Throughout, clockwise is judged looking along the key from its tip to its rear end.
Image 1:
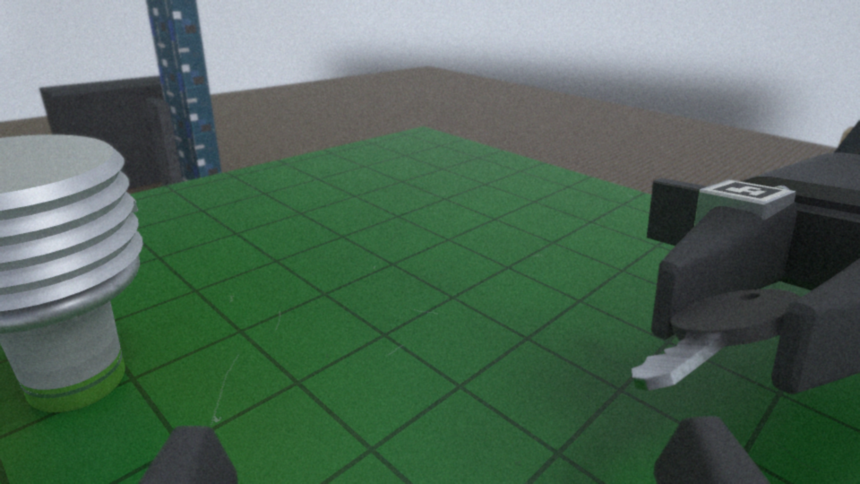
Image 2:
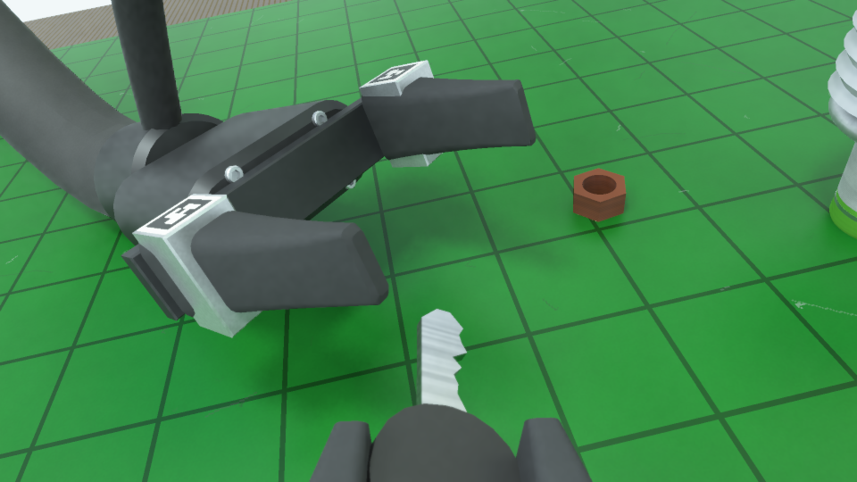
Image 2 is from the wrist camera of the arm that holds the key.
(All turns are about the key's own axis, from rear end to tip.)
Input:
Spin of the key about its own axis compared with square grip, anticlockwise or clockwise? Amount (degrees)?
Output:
23 deg anticlockwise
